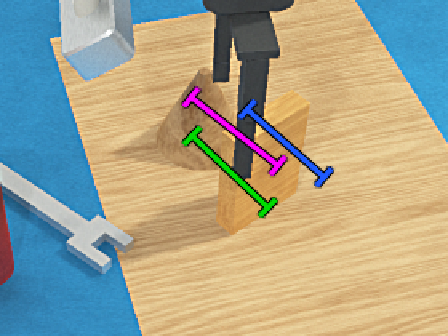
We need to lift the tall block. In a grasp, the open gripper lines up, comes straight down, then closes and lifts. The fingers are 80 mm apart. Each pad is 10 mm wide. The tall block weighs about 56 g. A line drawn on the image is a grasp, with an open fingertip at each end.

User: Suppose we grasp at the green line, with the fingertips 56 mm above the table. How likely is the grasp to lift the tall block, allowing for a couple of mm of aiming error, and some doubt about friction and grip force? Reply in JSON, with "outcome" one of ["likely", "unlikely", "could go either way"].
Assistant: {"outcome": "likely"}
